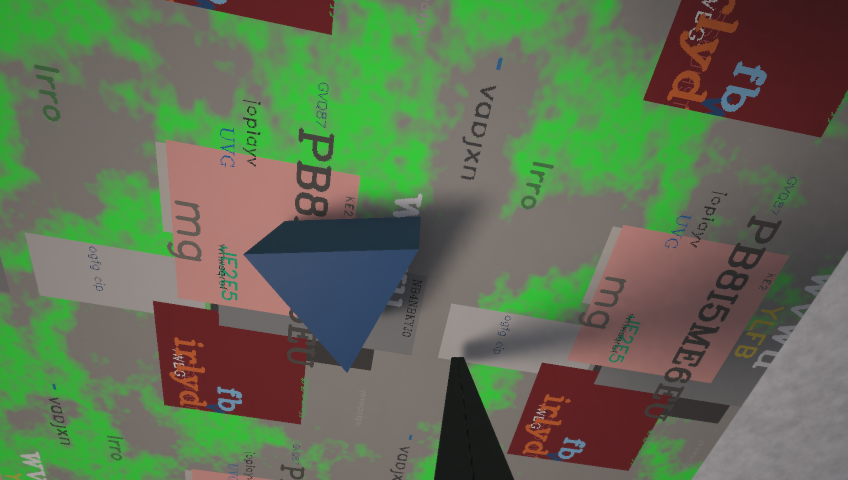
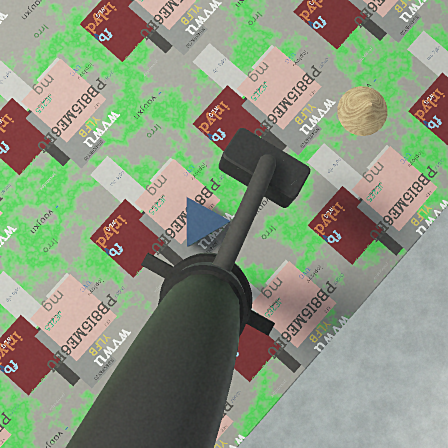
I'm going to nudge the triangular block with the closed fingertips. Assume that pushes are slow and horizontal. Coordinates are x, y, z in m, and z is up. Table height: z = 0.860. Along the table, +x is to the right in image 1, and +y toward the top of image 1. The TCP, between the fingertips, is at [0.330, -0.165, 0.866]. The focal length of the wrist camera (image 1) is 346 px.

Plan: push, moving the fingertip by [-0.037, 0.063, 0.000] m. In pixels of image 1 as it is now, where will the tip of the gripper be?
[365, 230]

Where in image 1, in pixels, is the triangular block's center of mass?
[347, 273]

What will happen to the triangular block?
It slides, and turns counterclockwise by about 35° (seen from above).

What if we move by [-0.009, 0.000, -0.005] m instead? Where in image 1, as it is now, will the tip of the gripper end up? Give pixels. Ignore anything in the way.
[436, 356]
